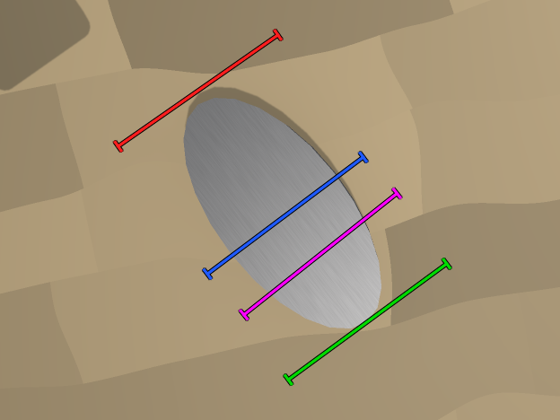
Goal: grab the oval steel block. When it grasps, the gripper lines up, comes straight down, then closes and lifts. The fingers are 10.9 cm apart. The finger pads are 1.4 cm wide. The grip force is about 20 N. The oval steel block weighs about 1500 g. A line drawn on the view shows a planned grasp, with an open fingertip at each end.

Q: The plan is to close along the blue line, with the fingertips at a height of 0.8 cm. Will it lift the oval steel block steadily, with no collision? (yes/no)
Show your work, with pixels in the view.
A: Open fingertips: [207, 273] and [363, 157]
Way in: clear.
The fingers overlap it by 1.6 cm from their tips.
Width at the pads: 7.0 cm
Once gripped, the pads press on it head-on.
Weight: about 1500 g
Center of mass: [284, 211], 0.2 cm horizontally from the middle of where it's gripped
The pads can hold that.
Answer: yes
